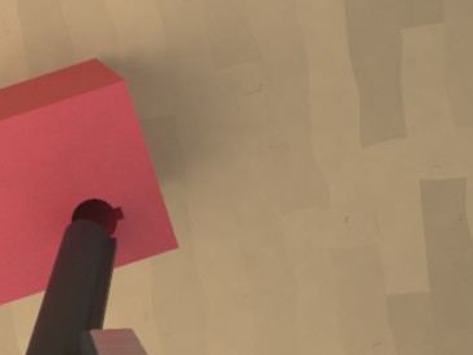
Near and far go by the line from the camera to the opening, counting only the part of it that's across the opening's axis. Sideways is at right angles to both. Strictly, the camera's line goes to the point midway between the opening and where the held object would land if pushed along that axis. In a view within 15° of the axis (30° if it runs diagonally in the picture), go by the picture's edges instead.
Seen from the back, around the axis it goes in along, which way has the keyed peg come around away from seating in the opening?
Clockwise
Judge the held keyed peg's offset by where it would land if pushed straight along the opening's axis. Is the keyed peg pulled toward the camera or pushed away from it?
pushed
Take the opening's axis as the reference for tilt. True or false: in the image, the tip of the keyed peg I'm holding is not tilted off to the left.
True
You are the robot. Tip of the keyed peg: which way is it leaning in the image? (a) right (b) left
a
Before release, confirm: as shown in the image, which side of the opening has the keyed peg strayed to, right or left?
Left
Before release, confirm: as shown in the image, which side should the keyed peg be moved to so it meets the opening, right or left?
Right
